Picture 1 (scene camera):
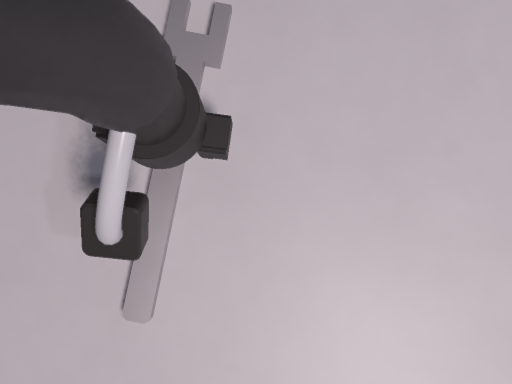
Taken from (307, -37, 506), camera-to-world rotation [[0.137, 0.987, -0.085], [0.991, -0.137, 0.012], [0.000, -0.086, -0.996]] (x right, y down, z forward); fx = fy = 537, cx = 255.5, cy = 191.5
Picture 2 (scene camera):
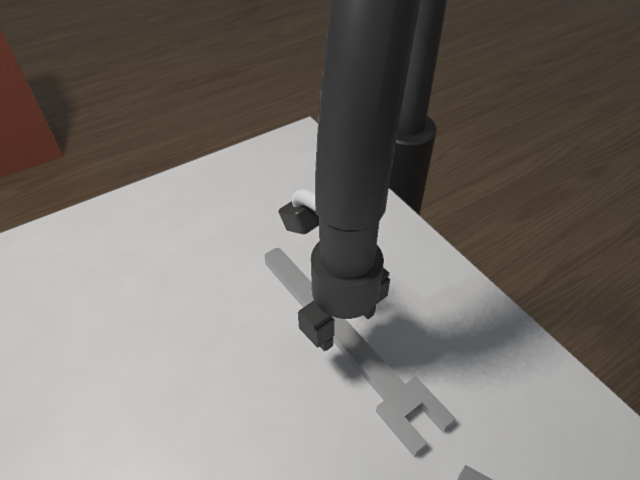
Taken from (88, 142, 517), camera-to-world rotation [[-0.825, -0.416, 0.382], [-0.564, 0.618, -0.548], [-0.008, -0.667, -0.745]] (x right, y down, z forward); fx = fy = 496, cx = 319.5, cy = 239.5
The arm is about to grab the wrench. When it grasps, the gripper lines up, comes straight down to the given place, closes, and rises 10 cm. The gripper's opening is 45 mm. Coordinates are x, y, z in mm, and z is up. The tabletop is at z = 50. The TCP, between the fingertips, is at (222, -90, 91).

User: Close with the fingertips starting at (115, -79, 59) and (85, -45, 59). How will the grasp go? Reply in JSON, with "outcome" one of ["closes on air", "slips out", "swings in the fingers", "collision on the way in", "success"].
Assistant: {"outcome": "collision on the way in"}
